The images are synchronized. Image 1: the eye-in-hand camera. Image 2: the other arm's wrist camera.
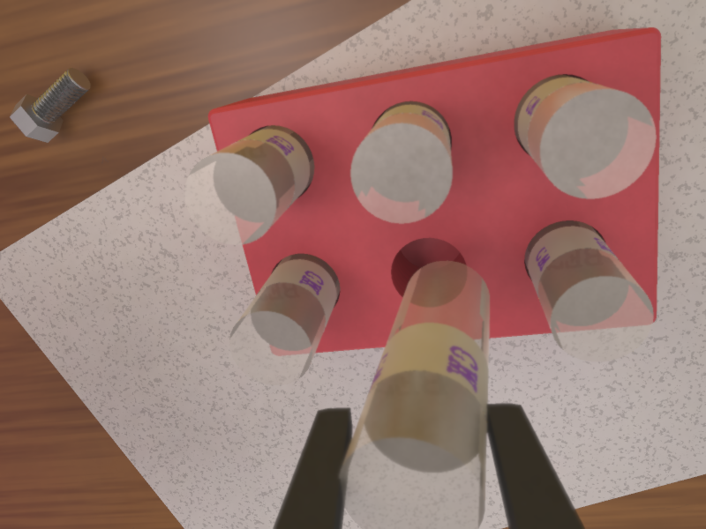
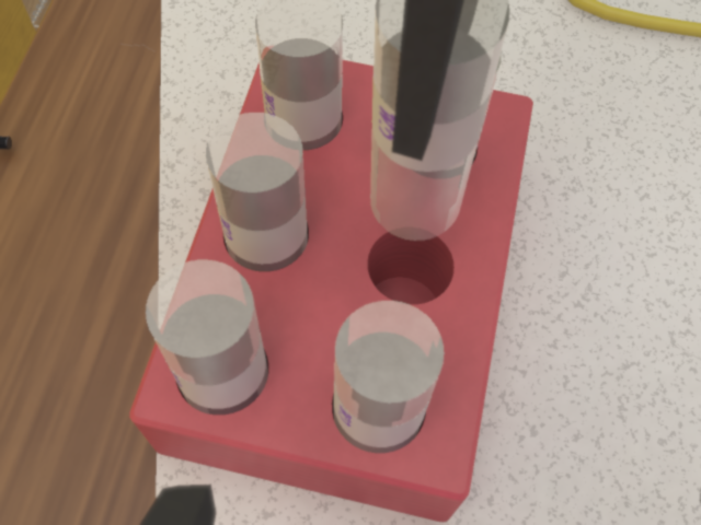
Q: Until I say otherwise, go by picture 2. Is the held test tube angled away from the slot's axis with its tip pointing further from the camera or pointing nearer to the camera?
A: Further
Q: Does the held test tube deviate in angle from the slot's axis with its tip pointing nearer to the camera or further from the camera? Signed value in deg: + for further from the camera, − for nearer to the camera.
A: 5
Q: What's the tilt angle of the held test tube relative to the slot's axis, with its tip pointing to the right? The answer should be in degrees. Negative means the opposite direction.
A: 1
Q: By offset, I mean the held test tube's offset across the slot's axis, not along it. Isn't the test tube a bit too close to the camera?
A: No
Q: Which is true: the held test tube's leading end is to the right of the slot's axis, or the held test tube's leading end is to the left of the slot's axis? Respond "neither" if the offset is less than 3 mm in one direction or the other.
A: neither
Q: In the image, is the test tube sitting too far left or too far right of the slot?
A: Left
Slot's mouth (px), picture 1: (428, 273)
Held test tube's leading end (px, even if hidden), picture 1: (447, 298)
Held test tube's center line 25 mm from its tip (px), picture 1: (439, 340)
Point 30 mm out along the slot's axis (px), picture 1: (426, 313)
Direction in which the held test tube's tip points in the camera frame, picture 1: [0.24, -0.37, 0.90]
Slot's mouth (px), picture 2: (410, 264)
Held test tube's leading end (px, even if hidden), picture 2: (415, 200)
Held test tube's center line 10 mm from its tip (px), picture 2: (417, 183)
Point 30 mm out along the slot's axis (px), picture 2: (421, 213)
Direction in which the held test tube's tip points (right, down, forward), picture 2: [0.01, 0.37, 0.93]
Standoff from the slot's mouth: 25.6 mm
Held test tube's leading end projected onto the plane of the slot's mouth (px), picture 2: (407, 245)
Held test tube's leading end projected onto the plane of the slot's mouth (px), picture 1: (446, 265)
